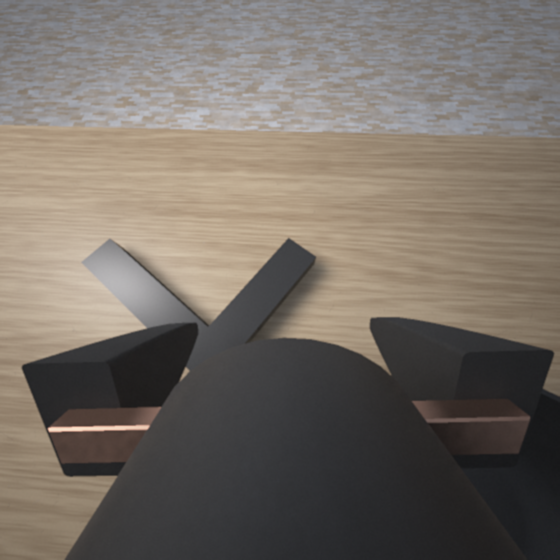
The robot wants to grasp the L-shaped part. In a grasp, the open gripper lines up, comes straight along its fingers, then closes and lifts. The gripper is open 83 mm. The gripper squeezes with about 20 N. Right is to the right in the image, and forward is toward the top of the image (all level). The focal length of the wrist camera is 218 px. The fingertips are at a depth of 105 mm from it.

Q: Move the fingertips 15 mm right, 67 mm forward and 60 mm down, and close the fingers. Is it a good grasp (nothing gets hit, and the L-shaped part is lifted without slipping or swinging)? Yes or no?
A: No
